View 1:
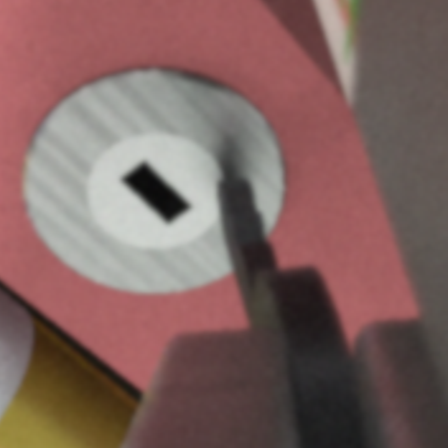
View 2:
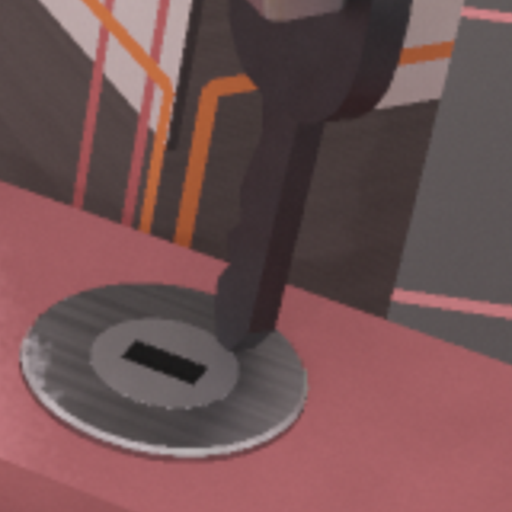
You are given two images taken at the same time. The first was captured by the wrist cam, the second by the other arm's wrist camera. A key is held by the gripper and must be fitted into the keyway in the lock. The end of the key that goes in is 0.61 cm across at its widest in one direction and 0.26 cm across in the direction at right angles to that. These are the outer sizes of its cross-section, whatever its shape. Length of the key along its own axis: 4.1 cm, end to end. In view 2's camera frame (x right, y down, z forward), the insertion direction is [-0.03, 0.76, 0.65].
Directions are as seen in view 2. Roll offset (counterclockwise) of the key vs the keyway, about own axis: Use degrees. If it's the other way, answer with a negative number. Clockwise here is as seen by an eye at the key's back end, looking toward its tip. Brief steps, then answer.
Across its tip, its midline runs from [221, 346] to [248, 342]
Matched to the keyway, that would run from [229, 350] to [241, 338]
So it's rolled about 37° clockwise
Final answer: -37
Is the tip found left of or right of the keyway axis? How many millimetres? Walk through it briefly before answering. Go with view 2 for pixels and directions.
Tip at [235, 344], keyway at [164, 362]
Gap along the axis ≈ 0.3 mm
Pushed straight in, it lands at [234, 347]
Its miss has a component of 65.6 px right
Scale that way ≈ 12.37 px/mm
Offset = 65.6 / 12.37 = 5.3 mm
Final answer: right, 5.3 mm
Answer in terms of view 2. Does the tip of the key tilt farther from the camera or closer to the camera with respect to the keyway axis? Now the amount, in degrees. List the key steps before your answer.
Tip at [235, 344]
20 mm back along its center line: [285, 126]
If it were straight, that would be at [277, 137]
The difference has a component of 13.5 px farther from the camera
At about 6.68 px/mm, that's 13.5 / 6.68 = 2.0 mm
Its back end leans asin(2.0 / 20) = 6° that way, so its tip points closer to the camera
Final answer: closer, 6 deg
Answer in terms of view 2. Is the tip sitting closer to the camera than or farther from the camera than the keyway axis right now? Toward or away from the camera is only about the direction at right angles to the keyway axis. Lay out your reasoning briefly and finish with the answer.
View 2: tip at [235, 344], keyway at [164, 362]
View 1: tip at [230, 188], keyway at [156, 193]
Let g be the gap along the axis, d the offset away from view 2's camera, and s the offset to the right in view 2
s ≈ 5.3 mm
In view 2 it looks 2.5 mm out along the axis: 0.81 g + 0.58 d - 0.01 s = 2.5
In view 1 it looks -0.1 mm out along the axis: 0.55 g - 0.7 d + 0.46 s = -0.1
Solving: g = 0.4 mm, d = 3.9 mm
Final answer: farther
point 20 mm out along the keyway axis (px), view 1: [164, 340]
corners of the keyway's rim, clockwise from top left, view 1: [118, 179], [144, 159], [193, 206], [168, 225]
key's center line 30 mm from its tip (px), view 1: [300, 403]
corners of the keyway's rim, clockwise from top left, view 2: [135, 339], [209, 367], [193, 386], [120, 357]
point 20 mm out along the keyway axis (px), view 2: [203, 155]
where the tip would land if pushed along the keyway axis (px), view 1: [230, 186]
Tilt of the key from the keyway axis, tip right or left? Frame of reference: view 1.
left
